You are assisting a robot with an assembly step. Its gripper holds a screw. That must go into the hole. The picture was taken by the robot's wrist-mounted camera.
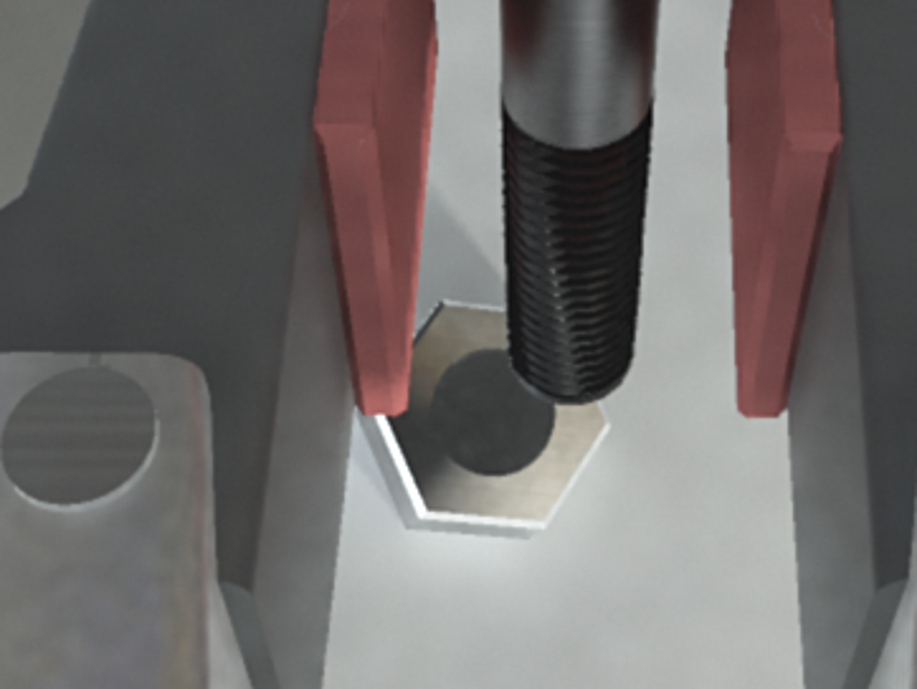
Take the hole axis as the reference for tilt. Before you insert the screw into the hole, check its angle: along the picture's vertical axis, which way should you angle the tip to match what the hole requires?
Up
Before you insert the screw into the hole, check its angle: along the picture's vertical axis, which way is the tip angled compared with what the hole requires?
Down
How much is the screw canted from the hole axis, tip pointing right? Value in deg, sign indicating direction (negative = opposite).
+16
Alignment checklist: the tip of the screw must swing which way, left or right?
left
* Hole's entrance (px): [493, 411]
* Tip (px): [571, 350]
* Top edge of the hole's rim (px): [497, 348]
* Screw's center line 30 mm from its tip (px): [578, 56]
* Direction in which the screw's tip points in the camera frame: [-0.08, 0.65, 0.76]
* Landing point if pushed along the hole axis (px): [496, 410]
